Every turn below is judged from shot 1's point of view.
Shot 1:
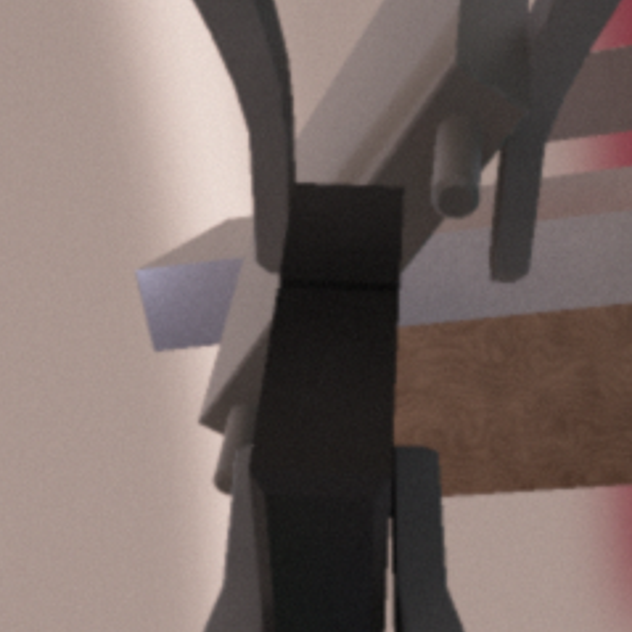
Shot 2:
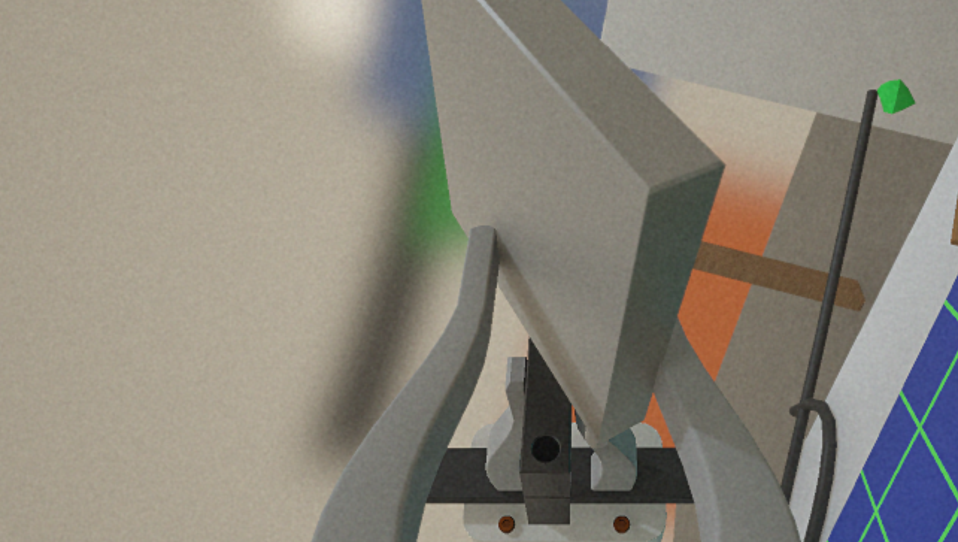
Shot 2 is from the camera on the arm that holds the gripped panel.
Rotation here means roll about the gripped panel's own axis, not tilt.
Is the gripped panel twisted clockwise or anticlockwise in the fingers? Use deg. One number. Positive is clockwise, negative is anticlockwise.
+31
